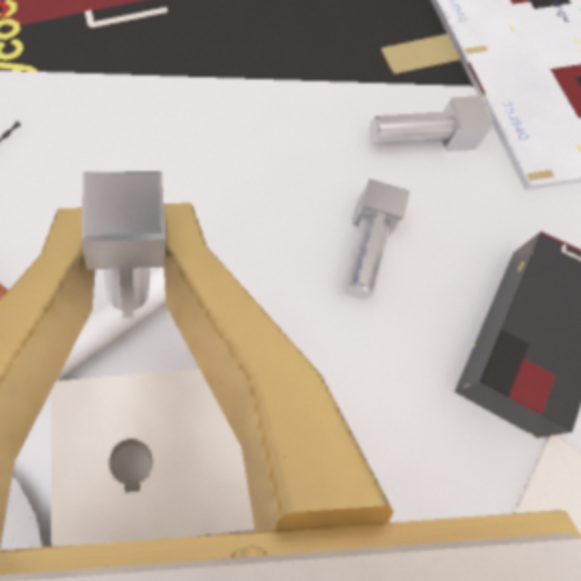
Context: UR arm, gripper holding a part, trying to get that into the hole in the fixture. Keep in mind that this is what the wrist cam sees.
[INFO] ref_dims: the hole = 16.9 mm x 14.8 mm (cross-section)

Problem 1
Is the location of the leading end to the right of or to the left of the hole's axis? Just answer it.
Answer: Left
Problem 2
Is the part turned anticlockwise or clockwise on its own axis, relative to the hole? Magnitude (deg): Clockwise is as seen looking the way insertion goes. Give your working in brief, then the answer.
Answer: Across its leading end, its midline runs from (109, 293) to (146, 291)
Matched to the hole, that would run from (109, 294) to (146, 291)
So it's rolled about 2° clockwise
Final answer: Clockwise, 2 degrees
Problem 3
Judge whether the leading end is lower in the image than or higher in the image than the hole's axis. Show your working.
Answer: Leading end at (128, 292), hole at (130, 461)
Gap along the axis ≈ 43.7 mm
Pushed straight in, it lands at (130, 333)
Its miss has a component of 128.1 px toward the top of the picture
Scale that way ≈ 2.86 px/mm
Offset = 128.1 / 2.86 = 44.8 mm
Final answer: Higher
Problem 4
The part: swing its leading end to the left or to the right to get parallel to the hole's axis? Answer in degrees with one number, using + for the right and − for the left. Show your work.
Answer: Leading end at (128, 292)
50 mm back along its center line: (123, 204)
If it were straight, that would be at (124, 213)
The difference has a component of 1.6 px to the left
At about 4.54 px/mm, that's 1.6 / 4.54 = 0.4 mm
Its back end leans asin(0.4 / 50) = 0° that way
Final answer: 0
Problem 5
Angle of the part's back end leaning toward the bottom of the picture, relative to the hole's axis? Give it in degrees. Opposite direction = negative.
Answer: -3
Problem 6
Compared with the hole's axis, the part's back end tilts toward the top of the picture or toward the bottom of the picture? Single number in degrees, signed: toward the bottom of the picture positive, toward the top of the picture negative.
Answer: -3
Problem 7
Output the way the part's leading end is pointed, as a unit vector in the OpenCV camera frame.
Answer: [-0.06, 0.47, 0.88]
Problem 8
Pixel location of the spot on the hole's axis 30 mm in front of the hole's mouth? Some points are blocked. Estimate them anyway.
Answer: (129, 454)
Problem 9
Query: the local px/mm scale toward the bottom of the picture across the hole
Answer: 3.2
